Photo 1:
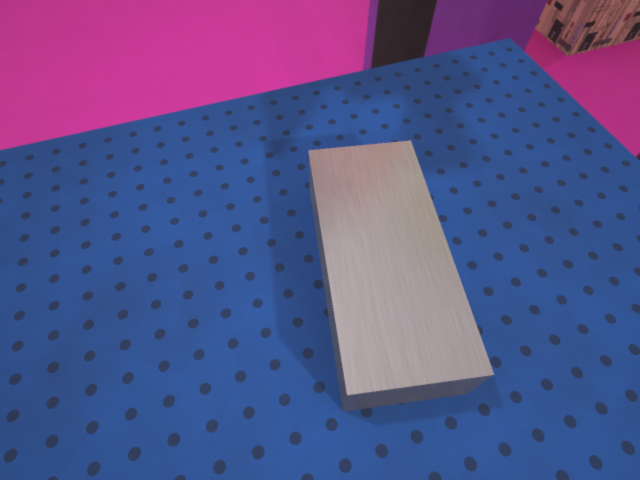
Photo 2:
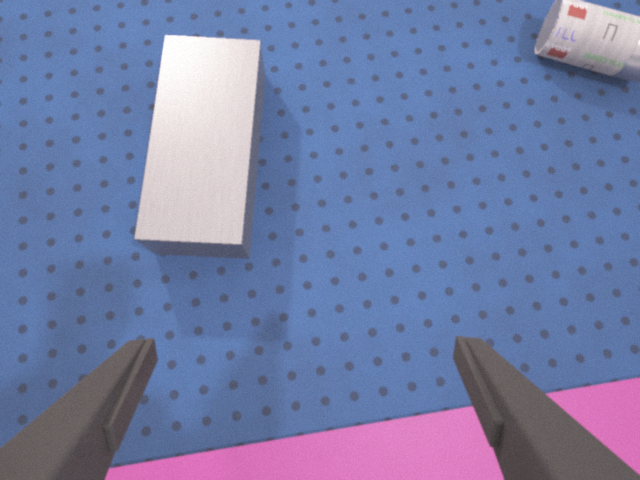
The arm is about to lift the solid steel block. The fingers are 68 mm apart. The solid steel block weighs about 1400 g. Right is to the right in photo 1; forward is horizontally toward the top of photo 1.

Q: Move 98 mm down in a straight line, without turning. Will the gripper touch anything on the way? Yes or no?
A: No
